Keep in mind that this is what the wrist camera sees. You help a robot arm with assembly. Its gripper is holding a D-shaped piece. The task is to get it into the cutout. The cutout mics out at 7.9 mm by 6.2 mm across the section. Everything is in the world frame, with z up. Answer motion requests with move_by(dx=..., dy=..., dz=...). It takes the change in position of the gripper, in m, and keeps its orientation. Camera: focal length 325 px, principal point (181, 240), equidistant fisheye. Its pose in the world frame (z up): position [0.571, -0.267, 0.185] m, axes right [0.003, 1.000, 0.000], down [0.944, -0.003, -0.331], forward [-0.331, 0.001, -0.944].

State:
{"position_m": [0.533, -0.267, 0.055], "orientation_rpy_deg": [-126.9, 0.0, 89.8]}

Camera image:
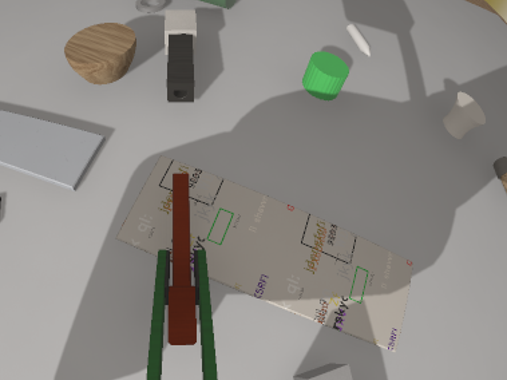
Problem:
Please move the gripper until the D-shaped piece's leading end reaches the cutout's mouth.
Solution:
move_by(dx=-0.054, dy=0.000, dz=0.000)
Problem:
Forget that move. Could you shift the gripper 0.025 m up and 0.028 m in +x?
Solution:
move_by(dx=0.028, dy=0.000, dz=0.025)
